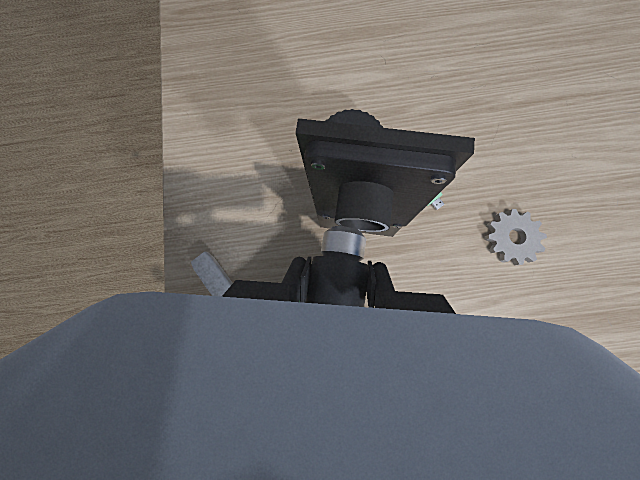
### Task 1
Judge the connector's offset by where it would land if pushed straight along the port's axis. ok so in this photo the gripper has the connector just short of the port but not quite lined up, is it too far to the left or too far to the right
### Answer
too far to the left

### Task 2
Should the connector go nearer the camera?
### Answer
Yes

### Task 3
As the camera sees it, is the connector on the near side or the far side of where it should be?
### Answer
the far side

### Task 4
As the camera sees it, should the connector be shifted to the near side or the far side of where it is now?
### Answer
the near side
